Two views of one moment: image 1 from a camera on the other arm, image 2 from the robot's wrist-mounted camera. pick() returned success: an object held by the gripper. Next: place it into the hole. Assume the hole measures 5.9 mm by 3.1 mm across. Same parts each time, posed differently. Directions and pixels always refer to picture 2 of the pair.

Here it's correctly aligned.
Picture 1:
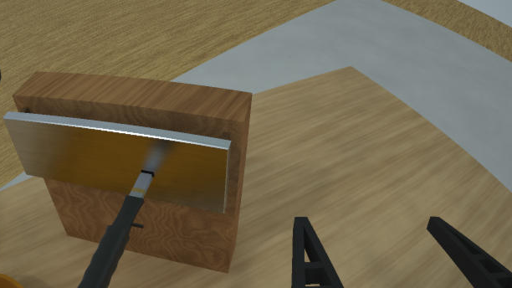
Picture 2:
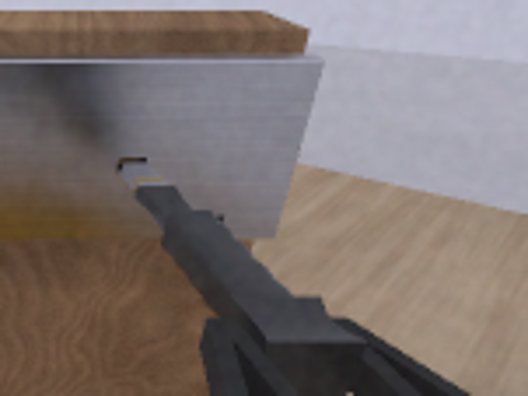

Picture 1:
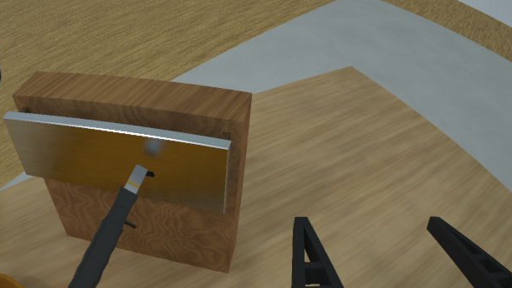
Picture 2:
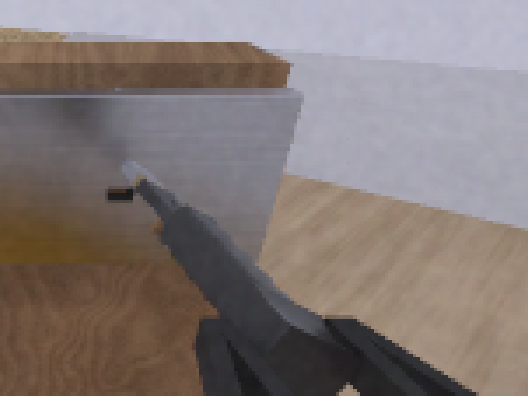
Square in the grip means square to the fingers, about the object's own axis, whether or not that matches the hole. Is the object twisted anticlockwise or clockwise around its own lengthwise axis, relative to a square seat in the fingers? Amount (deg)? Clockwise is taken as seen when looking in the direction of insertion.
Clockwise, 27°
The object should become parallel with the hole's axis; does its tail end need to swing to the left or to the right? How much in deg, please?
0°
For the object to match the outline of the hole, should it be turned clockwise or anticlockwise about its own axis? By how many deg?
Anticlockwise, 27°
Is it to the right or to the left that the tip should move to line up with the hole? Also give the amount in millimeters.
0 mm
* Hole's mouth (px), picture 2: (120, 194)
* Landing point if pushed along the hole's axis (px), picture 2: (126, 160)

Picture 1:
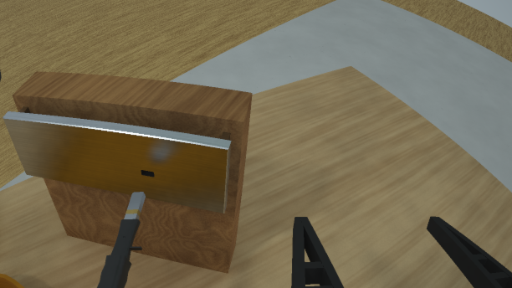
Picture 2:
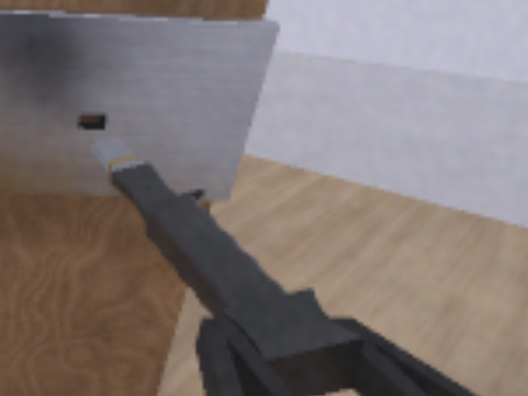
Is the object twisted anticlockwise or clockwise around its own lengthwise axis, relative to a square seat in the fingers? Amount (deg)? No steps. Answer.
Anticlockwise, 12°
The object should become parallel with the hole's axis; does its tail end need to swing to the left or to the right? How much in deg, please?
Left, 6°
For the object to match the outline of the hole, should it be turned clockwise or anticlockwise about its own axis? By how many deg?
Clockwise, 15°
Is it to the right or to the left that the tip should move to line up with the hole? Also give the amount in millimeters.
0 mm
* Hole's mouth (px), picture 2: (92, 121)
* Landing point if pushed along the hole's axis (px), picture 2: (91, 128)

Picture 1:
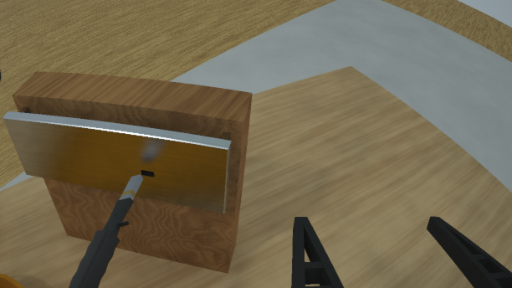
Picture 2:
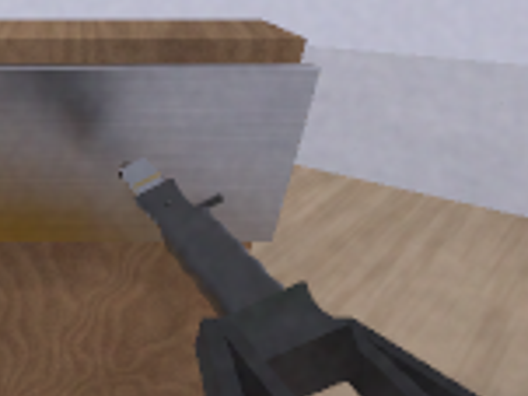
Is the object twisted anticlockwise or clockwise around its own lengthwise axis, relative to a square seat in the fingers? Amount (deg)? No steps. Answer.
Anticlockwise, 31°
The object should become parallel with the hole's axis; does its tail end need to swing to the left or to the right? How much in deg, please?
0°
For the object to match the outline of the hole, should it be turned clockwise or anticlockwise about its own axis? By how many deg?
Clockwise, 31°
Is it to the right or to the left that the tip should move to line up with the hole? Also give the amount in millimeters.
Right, 2 mm
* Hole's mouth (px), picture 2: (133, 170)
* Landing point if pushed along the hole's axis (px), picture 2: (125, 158)

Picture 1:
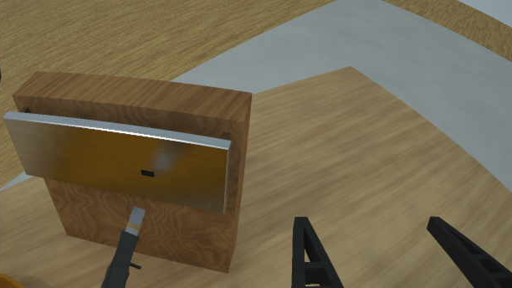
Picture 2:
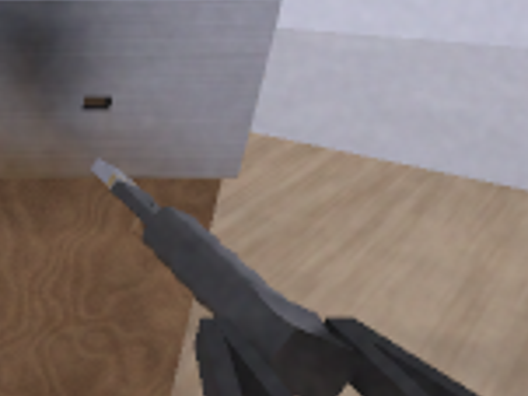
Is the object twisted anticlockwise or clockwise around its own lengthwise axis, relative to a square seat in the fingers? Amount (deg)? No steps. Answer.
Clockwise, 25°
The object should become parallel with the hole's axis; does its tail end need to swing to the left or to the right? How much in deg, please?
Left, 5°
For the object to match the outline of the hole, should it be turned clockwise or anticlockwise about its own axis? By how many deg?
Anticlockwise, 25°
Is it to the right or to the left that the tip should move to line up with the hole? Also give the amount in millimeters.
Right, 1 mm
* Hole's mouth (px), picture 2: (97, 103)
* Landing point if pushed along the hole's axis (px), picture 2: (88, 148)
